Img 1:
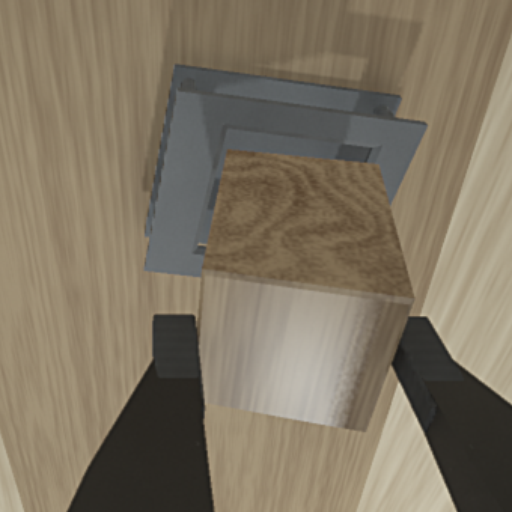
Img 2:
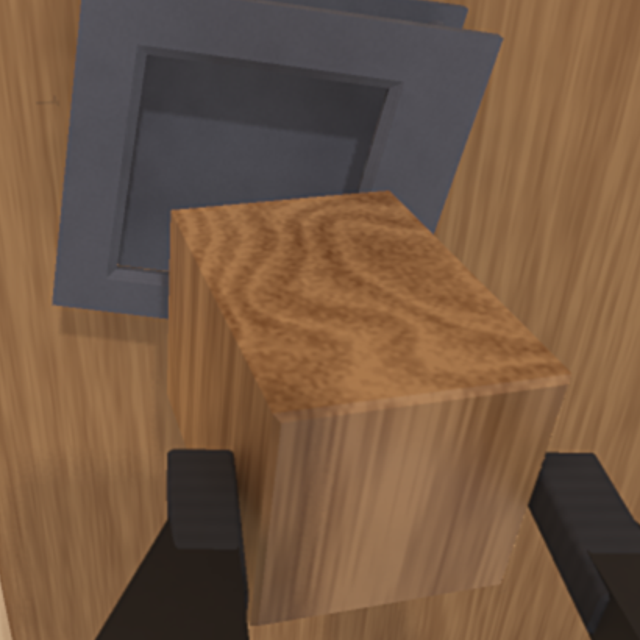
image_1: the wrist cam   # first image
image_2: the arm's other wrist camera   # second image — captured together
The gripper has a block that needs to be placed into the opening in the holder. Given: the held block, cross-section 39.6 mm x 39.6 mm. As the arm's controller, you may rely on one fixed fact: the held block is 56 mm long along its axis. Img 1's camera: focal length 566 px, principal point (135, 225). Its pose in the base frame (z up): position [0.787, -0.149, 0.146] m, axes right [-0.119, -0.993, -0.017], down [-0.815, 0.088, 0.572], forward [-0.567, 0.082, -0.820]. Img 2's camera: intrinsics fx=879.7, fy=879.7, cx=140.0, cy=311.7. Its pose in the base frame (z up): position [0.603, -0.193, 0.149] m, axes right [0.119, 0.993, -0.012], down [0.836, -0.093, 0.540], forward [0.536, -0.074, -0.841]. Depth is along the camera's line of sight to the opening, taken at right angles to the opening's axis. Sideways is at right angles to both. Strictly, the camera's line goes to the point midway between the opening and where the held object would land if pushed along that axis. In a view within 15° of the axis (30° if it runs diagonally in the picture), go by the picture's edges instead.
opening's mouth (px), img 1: (280, 203)
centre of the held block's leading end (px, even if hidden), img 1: (289, 216)
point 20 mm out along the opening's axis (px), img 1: (293, 238)
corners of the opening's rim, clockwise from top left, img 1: (227, 130), (374, 149), (325, 265), (197, 249)
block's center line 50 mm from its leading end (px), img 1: (289, 338)
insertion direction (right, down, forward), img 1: [0.02, -0.57, 0.82]
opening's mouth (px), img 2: (245, 187)
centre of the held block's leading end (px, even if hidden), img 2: (271, 294)
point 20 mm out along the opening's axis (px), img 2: (254, 233)
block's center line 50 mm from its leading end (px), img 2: (385, 482)
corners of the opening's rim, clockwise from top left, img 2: (146, 56), (391, 90), (329, 298), (116, 272)
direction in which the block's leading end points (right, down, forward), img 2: [-0.20, -0.54, 0.82]
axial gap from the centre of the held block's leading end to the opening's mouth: 23.9 mm
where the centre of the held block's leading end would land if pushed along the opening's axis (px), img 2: (258, 234)
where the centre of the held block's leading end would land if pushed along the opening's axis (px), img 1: (274, 175)
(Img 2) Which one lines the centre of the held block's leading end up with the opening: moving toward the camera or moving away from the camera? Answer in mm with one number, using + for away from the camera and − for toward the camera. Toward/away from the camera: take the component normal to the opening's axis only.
-11.2
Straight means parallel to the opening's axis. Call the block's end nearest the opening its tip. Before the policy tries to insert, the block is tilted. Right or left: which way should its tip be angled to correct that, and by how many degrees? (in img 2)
Right, 11 degrees
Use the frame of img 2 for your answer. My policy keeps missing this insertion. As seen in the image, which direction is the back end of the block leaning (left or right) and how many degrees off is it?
Right, 11 degrees
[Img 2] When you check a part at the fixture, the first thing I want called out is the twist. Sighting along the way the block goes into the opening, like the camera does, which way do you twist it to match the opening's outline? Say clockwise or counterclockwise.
clockwise
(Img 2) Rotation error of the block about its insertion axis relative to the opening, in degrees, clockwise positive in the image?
-8
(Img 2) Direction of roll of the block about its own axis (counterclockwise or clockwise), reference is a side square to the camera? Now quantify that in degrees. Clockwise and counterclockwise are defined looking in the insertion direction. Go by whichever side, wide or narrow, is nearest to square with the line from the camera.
clockwise, 30°
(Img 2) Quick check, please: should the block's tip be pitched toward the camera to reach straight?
No
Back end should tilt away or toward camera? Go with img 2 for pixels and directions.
toward
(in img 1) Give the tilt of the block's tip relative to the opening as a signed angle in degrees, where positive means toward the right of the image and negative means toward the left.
+11°
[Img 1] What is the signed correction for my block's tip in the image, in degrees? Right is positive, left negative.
-11°
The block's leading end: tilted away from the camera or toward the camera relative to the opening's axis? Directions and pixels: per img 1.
away
